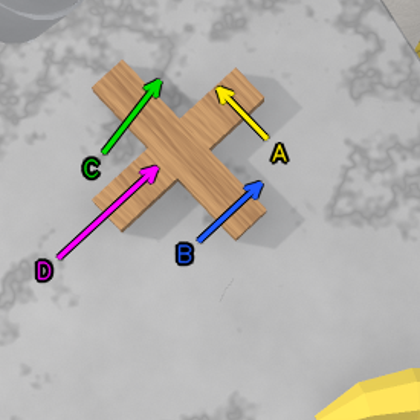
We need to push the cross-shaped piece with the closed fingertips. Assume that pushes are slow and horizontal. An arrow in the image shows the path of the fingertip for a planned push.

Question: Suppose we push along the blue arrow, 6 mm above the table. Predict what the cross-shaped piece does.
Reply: It slides, and turns counterclockwise by about 30° (seen from above).
